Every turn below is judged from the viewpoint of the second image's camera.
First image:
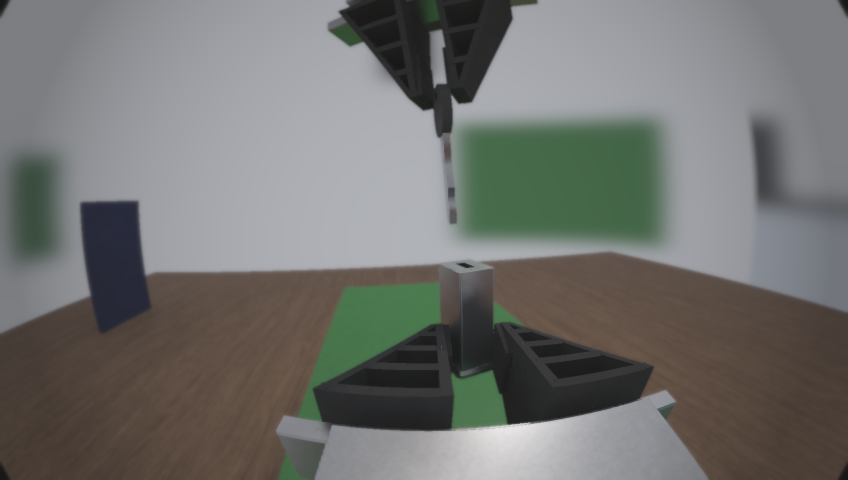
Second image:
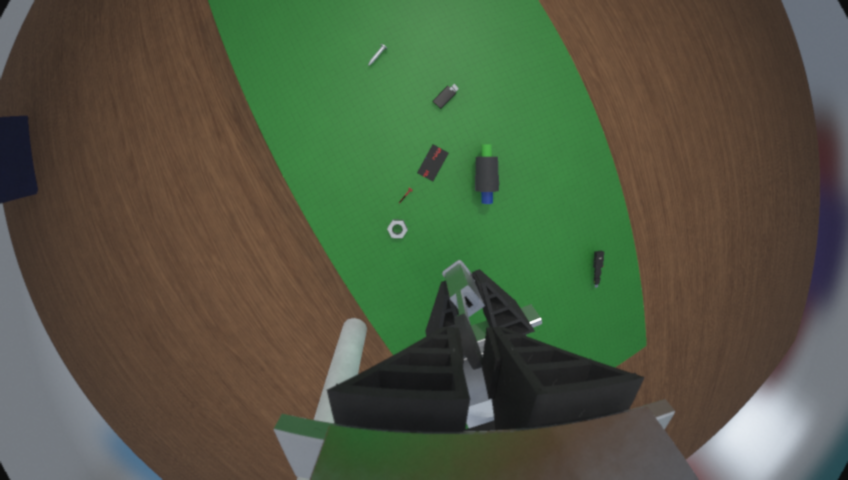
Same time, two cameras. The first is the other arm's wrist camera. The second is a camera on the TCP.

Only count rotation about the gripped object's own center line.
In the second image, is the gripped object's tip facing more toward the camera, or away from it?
away
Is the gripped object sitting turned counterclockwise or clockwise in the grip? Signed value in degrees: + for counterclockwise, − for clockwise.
+25
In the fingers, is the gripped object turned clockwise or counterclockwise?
counterclockwise
